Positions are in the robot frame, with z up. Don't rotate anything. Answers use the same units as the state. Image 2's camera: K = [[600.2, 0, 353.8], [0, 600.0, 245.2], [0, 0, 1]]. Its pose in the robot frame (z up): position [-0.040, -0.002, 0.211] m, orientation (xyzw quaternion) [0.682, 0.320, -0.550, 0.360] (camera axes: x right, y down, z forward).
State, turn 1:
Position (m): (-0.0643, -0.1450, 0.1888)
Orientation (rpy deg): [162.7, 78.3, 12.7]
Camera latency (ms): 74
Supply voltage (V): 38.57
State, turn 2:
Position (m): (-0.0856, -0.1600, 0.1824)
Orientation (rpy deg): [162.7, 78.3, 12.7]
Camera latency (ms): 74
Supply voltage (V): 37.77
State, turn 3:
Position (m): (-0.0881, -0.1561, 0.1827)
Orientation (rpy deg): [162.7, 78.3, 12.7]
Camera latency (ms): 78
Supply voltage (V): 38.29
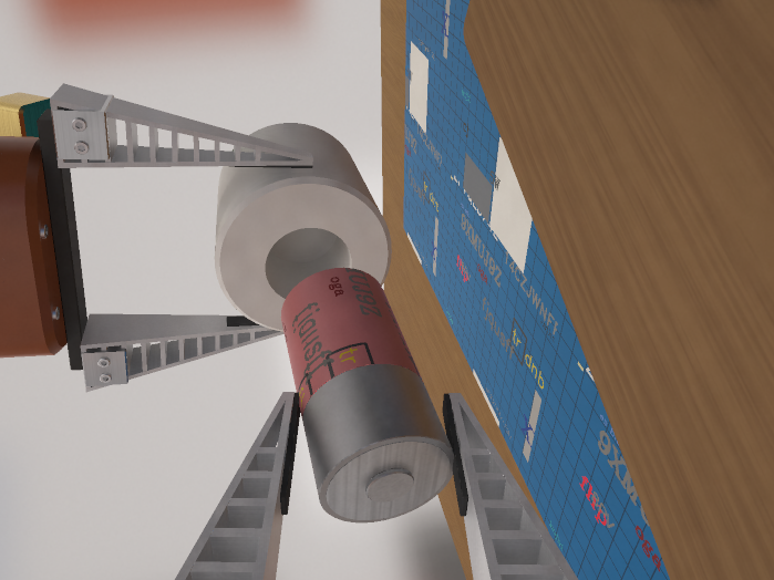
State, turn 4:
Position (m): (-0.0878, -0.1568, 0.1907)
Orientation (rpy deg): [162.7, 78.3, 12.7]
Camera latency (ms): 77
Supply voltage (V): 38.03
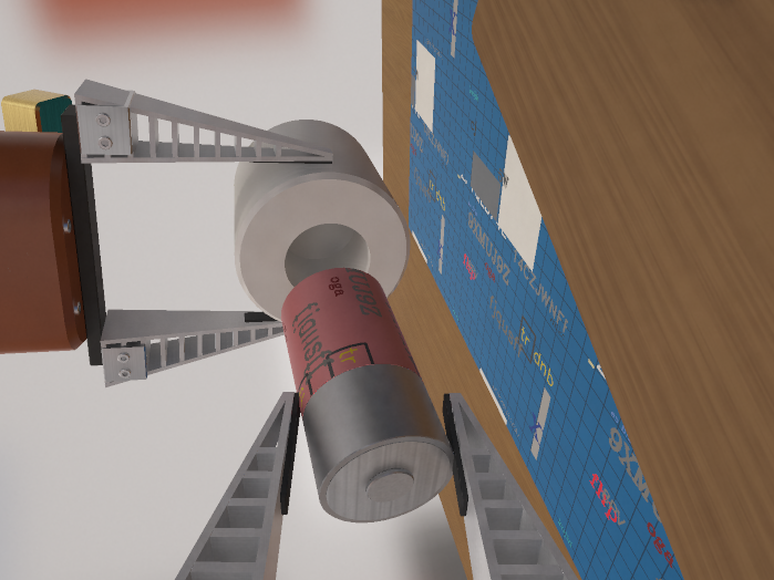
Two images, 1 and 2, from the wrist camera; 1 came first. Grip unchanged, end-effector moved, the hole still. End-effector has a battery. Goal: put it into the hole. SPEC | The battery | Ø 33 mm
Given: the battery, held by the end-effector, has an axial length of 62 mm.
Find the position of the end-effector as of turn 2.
(-0.0856, -0.1600, 0.1824)
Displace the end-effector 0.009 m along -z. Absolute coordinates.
(-0.0878, -0.1568, 0.1817)
